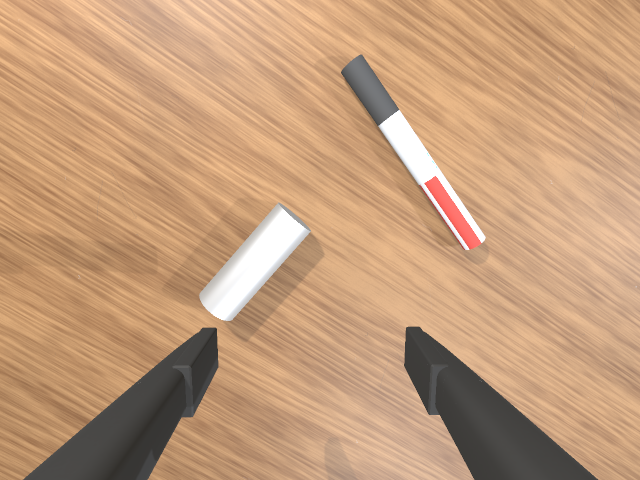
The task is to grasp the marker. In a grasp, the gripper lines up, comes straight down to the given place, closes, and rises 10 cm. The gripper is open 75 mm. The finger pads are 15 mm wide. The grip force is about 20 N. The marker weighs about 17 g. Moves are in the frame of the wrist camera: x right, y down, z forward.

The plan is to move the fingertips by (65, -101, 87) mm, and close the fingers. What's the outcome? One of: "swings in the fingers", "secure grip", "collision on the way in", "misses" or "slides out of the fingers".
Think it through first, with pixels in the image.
Open fingertips: (357, 150) and (472, 151)
Their height above the table: 5 mm
Way in: clear.
The fingers overlap it by 11 mm from their tips.
Width at the pads: 31 mm
Once gripped, the pads press on it head-on.
Weight: about 17 g
Center of mass: (415, 156), 5 mm horizontally from the middle of where it's gripped
The pads can hold that.
Answer: secure grip

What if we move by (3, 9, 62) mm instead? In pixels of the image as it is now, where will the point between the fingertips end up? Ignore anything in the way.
(319, 330)

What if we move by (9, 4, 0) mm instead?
(333, 357)

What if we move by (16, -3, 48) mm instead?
(344, 313)

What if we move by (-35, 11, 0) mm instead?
(224, 375)

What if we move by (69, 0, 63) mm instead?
(433, 314)

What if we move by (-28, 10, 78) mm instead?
(269, 325)

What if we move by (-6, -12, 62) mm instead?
(303, 294)

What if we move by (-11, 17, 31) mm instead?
(291, 363)
